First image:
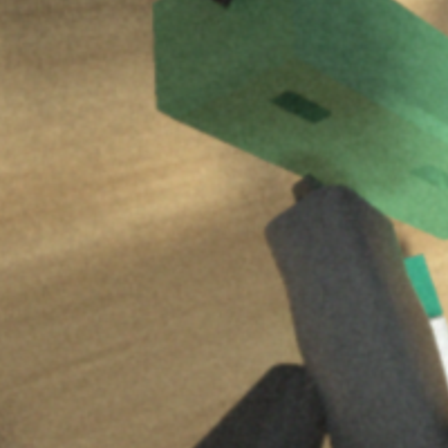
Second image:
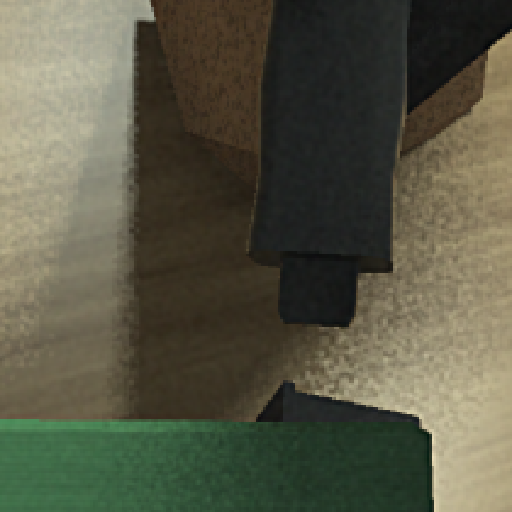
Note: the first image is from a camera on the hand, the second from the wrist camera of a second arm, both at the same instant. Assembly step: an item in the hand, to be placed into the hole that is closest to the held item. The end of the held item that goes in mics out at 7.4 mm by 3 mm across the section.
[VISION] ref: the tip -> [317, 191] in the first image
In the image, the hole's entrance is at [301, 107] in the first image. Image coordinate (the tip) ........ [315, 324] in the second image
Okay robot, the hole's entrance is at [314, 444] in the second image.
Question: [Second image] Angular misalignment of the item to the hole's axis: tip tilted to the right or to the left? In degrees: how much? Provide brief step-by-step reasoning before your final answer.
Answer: Tip at [315, 324]
20 mm back along its center line: [332, 113]
If it were straight, that would be at [313, 137]
The difference has a component of 18.7 px to the right
At about 10.29 px/mm, that's 18.7 / 10.29 = 1.8 mm
Its tail end leans asin(1.8 / 20) = 5° that way, so its tip points to the left
=> 5 deg left

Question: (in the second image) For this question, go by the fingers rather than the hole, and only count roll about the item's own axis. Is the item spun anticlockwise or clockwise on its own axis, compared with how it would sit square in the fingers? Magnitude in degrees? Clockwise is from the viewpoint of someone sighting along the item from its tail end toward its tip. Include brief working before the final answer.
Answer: Across its tip, its midline runs from [282, 322] to [349, 326]
Square in the fingers, that would run from [288, 324] to [344, 324]
So it's rolled about 28° anticlockwise
=> 28 deg anticlockwise

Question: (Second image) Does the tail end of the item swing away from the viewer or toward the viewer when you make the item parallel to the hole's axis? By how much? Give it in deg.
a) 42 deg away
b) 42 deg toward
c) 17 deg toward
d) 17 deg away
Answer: d

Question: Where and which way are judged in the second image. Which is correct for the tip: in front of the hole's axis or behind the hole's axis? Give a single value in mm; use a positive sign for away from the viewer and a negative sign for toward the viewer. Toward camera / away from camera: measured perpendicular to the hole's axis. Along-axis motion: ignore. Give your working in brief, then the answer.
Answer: The second image: tip at [315, 324], hole at [314, 444]
The first image: tip at [317, 191], hole at [301, 107]
Let g be the gap along the axis, d the offset away from the second image's camera, and s the offset to the right in the second image
s ≈ 0.3 mm
In the second image it looks 11.4 mm out along the axis: 0.95 g - 0.3 d = 11.4
In the first image it looks 0.9 mm across the axis (right is positive): -0.8 d - 0.6 s = 0.9
Solving: g = 11.6 mm, d = -1.4 mm
=> -1.4

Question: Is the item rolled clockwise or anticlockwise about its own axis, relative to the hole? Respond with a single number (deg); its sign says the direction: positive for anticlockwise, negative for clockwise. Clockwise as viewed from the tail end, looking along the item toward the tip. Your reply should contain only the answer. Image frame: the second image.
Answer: -8
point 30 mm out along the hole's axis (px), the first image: [321, 349]
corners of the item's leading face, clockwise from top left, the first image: [291, 185], [309, 172], [342, 197], [324, 209]
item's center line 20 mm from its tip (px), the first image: [365, 332]
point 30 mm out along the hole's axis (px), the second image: [310, 158]
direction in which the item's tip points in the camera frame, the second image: [-0.08, 1.00, 0.05]
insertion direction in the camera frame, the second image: [0.00, 0.97, -0.25]
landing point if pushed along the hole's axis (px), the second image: [317, 439]
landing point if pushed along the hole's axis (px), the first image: [309, 102]
